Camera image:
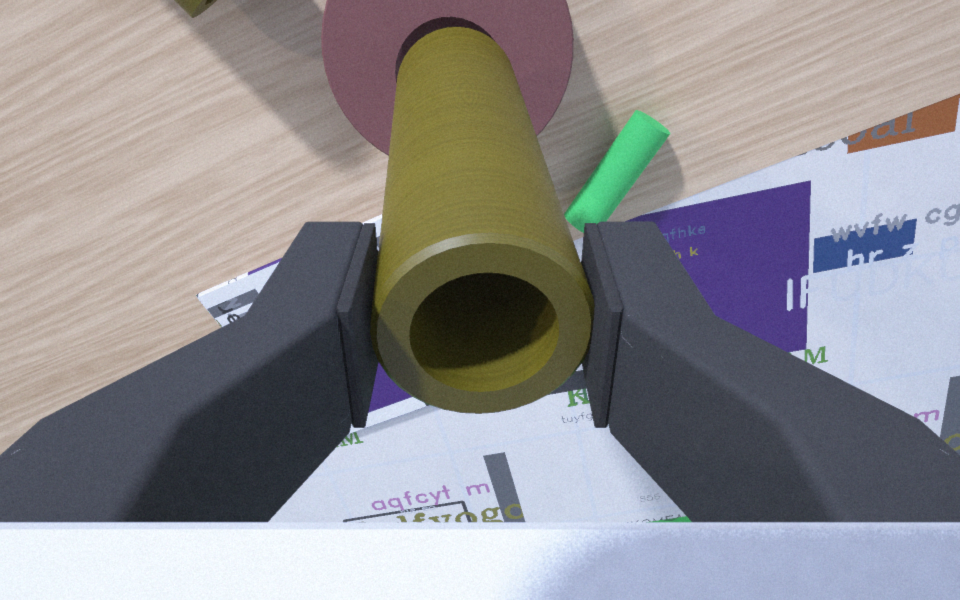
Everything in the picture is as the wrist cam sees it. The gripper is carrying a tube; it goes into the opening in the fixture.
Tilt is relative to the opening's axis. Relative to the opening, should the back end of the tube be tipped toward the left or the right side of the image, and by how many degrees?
Toward the left side, 4 degrees
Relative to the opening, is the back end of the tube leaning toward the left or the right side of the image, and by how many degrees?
Toward the right side, 4 degrees
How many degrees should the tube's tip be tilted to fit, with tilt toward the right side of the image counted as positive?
4°
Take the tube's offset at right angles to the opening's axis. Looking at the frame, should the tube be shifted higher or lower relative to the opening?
Lower
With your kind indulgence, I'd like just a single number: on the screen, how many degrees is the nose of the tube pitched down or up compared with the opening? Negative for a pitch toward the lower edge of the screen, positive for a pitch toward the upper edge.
+2°
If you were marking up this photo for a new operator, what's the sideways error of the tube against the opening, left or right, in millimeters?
Right, 2.4 mm
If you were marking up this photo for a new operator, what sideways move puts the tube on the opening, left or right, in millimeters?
Left, 2.4 mm
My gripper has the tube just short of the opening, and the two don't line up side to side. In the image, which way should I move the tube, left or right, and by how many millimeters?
Left, 2.4 mm
